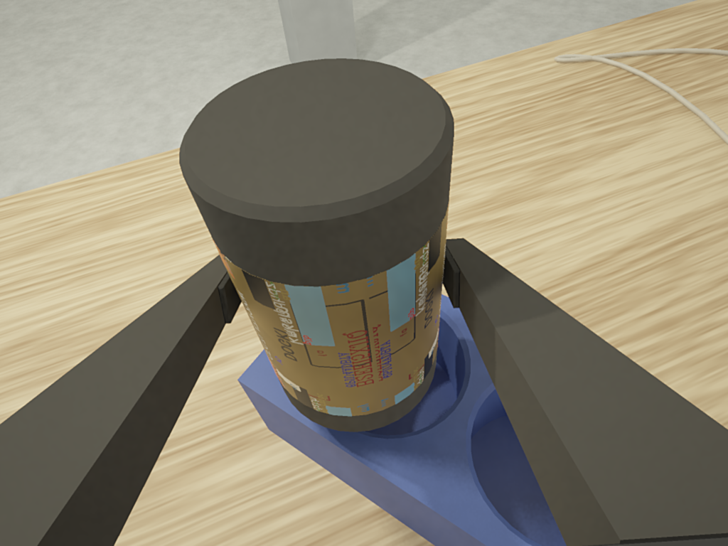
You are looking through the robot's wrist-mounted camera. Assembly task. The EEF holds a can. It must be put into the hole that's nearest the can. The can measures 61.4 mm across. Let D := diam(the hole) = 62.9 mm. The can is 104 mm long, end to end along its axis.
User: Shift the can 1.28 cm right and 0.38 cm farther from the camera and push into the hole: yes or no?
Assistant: Yes. It's already straight, so go ahead.
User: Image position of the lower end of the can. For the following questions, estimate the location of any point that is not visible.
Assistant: (357, 357)
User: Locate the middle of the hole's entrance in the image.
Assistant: (389, 358)
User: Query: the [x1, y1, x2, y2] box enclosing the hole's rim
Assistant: [314, 297, 465, 432]
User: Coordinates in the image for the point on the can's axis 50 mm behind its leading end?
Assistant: (342, 276)
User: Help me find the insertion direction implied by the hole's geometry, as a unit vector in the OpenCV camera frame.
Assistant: [0.07, 0.62, 0.78]
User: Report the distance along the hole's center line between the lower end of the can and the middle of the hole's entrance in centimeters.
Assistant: 1.08 cm
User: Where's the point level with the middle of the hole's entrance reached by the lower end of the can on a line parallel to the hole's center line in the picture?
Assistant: (359, 369)
